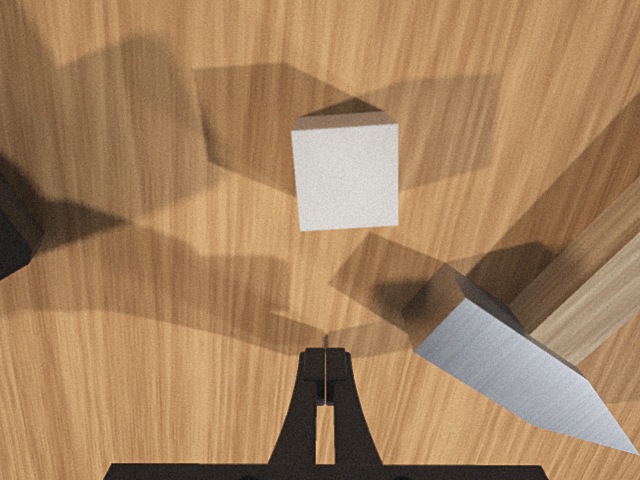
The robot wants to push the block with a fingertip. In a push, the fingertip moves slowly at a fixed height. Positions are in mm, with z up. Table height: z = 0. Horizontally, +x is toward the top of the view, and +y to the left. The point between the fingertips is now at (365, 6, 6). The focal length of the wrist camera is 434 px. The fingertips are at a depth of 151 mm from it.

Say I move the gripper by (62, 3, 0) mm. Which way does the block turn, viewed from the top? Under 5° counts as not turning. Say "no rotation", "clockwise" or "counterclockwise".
clockwise
